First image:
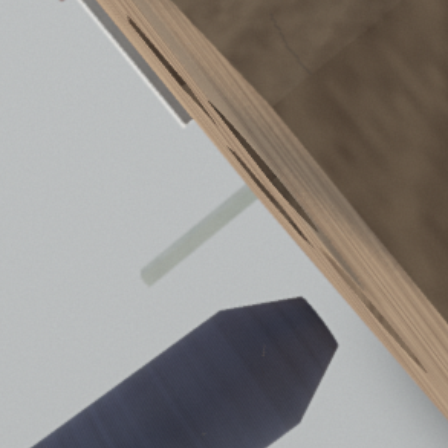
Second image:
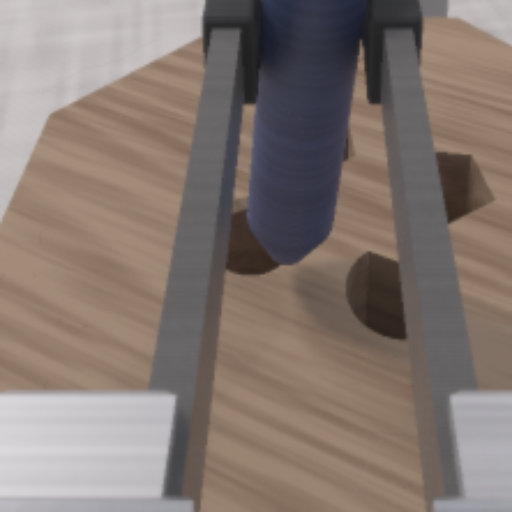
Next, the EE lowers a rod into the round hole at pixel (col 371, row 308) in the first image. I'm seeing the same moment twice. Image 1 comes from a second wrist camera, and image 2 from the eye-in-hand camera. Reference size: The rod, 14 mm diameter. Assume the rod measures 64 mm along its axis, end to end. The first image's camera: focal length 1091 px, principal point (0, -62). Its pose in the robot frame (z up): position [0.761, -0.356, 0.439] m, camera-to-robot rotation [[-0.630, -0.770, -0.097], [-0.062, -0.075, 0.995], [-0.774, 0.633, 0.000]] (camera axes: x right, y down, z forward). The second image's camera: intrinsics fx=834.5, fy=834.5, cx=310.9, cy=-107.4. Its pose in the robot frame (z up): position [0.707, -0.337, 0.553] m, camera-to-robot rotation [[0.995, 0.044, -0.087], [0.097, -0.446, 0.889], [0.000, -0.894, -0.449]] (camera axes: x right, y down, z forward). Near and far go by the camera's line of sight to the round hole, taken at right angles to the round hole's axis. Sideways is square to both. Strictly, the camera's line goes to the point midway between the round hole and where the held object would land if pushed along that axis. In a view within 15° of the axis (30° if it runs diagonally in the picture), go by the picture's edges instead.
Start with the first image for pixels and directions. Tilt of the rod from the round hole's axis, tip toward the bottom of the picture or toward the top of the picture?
down
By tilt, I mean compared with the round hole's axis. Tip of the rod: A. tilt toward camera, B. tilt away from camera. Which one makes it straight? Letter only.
A
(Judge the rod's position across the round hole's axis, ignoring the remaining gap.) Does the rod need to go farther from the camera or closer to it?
Farther from the camera, by 10 mm.
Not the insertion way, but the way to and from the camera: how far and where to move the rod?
10 mm farther from the camera
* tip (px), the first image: (319, 320)
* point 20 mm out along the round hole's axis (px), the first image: (241, 415)
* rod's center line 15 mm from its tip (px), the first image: (210, 400)
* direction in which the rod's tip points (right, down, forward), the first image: [0.82, -0.56, 0.07]
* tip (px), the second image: (287, 248)
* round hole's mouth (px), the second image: (252, 234)
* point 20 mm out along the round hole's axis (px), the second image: (249, 149)
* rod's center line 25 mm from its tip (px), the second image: (298, 142)
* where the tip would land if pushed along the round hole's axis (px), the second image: (287, 272)
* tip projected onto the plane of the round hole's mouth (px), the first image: (359, 288)
